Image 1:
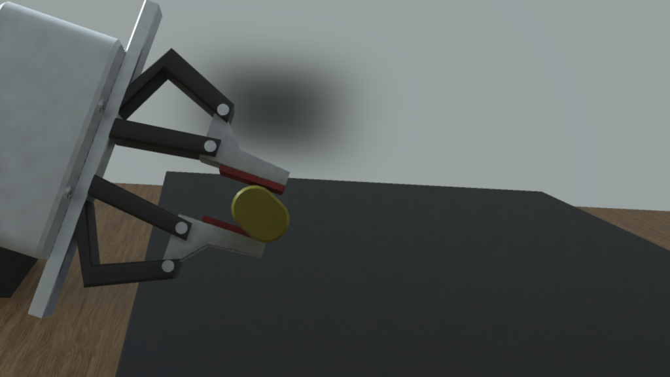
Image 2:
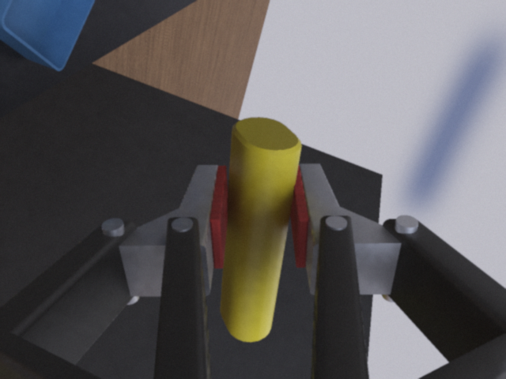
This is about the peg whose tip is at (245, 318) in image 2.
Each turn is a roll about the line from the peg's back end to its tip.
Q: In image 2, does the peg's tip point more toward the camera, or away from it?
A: Away
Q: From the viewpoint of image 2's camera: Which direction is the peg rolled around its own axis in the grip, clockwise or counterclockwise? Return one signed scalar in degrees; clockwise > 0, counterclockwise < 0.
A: -24
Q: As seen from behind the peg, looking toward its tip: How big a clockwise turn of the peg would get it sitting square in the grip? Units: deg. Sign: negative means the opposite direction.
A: 24
